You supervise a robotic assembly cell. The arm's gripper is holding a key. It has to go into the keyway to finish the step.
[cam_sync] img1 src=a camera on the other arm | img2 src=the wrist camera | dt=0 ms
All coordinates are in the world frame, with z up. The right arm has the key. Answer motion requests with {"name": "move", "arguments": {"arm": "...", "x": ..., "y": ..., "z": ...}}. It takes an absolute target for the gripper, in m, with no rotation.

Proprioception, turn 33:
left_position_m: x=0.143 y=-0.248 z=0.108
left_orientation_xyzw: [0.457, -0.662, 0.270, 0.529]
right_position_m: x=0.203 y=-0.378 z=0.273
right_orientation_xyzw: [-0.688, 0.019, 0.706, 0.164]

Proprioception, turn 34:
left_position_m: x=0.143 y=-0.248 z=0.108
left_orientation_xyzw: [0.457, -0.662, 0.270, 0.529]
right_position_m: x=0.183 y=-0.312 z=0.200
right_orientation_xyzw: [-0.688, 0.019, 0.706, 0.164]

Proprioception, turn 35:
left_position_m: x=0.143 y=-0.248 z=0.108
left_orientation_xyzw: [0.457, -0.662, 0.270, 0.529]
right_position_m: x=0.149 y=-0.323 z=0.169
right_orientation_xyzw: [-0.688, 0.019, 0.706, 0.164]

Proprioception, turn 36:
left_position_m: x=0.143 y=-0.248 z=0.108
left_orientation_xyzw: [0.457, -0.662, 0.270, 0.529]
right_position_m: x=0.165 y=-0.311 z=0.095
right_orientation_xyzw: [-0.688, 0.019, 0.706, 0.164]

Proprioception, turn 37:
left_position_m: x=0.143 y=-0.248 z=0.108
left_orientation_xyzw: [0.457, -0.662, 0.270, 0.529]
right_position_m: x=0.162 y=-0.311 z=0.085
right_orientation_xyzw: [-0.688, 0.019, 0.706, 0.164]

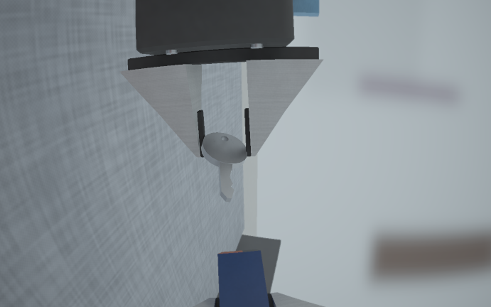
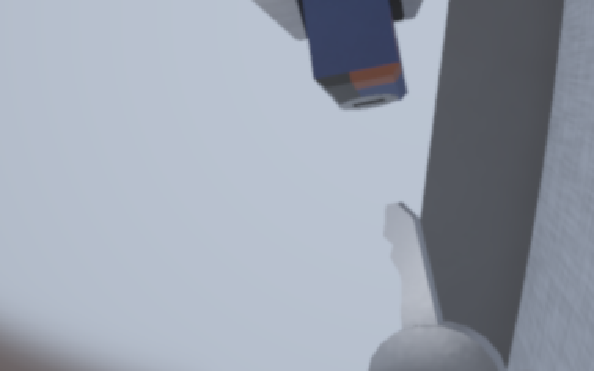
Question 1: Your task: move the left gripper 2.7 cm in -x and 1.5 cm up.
{"name": "move", "arguments": {"arm": "left", "x": 0.116, "y": -0.248, "z": 0.123}}
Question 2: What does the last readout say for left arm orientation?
[0.457, -0.662, 0.270, 0.529]
